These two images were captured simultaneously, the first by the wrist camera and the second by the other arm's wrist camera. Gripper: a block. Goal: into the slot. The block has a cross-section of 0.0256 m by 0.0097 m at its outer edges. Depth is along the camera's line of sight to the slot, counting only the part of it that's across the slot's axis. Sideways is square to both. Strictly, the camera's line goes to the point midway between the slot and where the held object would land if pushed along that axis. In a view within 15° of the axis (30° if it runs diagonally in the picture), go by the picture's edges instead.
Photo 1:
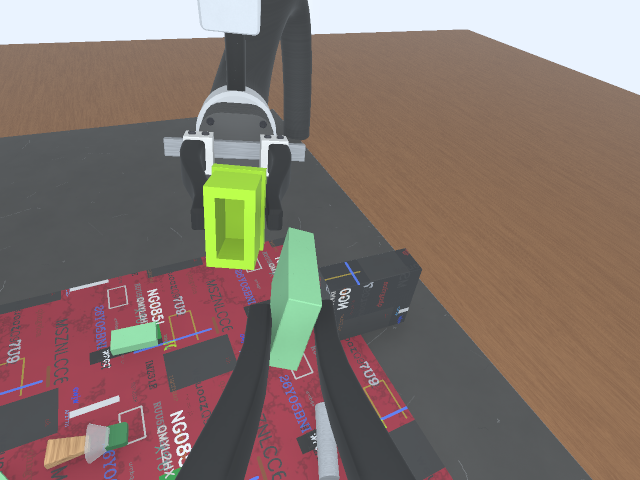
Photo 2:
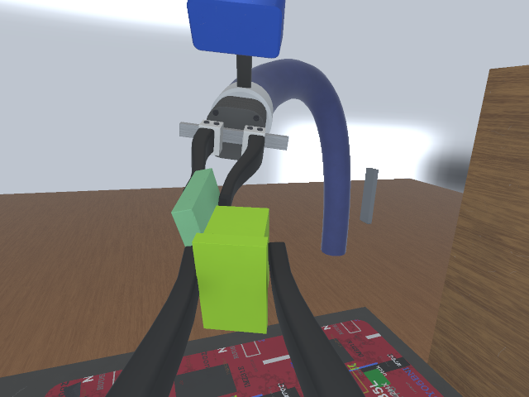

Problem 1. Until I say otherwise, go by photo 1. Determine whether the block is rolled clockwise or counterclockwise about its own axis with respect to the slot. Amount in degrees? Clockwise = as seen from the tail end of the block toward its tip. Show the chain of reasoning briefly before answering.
Across its tip, its midline runs from [279, 255] to [303, 261]
Matched to the slot, that would run from [279, 257] to [304, 258]
So it's rolled about 12° clockwise
So: clockwise, 12°
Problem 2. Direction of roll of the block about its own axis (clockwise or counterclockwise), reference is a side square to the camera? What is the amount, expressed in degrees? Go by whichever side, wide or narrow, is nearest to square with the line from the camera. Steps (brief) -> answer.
Across its tip, its midline runs from [279, 255] to [303, 261]
Square to the camera, that would run from [279, 258] to [304, 258]
So it's rolled about 16° clockwise
So: clockwise, 16°
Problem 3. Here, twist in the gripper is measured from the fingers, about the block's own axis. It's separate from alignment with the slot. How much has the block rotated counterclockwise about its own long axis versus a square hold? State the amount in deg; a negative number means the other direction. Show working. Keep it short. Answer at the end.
Across its tip, its midline runs from [279, 255] to [303, 261]
Square in the fingers, that would run from [279, 259] to [304, 257]
So it's rolled about 19° clockwise
So: -19
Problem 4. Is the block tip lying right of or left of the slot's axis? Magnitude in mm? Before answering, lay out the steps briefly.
Tip at [292, 258], slot at [229, 230]
Gap along the axis ≈ 11.0 mm
Pushed straight in, it lands at [293, 245]
Its miss has a component of 65.1 px right
Scale that way ≈ 2.45 px/mm
Offset = 65.1 / 2.45 = 26.6 mm
So: right, 26.6 mm
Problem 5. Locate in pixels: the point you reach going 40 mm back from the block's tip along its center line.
[292, 325]
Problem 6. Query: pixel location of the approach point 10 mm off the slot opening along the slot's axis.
[224, 241]
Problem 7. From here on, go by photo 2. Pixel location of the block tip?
[190, 235]
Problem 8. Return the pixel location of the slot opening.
[244, 245]
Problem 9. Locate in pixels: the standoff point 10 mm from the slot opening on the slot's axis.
[247, 231]
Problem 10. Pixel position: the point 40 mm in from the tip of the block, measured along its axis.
[208, 193]
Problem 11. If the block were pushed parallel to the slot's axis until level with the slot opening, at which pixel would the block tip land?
[182, 250]
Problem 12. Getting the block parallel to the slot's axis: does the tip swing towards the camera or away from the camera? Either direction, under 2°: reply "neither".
neither
